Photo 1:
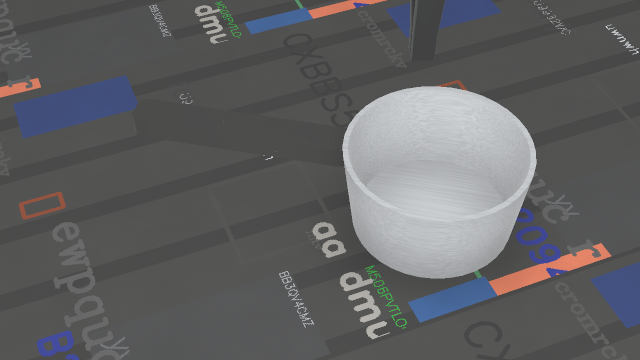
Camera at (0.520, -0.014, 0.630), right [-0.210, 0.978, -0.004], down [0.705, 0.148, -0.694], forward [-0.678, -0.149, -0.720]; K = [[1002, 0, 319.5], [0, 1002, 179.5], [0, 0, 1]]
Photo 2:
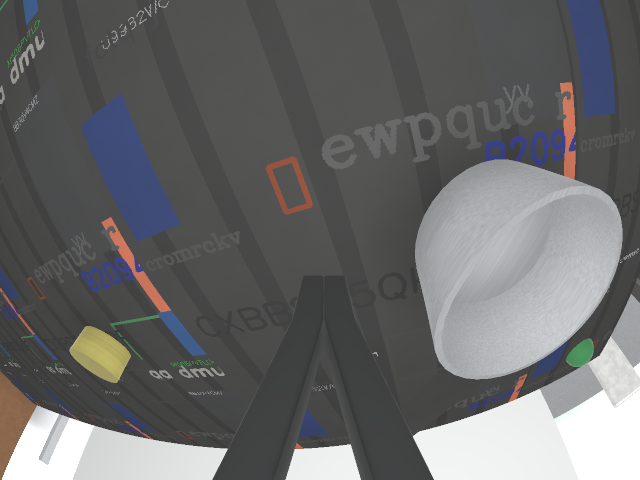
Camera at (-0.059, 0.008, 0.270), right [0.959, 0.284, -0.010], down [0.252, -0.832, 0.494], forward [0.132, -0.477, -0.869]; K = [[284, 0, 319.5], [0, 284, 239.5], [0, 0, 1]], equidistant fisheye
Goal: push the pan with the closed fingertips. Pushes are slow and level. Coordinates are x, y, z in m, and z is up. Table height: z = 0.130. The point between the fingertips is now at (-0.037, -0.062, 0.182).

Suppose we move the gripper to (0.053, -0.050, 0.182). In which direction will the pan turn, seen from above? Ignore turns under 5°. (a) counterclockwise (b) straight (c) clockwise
b

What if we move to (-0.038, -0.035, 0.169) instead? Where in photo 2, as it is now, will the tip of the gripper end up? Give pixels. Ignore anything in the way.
(341, 218)

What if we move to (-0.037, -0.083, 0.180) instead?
(310, 321)

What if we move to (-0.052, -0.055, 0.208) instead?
(283, 318)

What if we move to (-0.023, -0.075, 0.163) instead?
(343, 292)
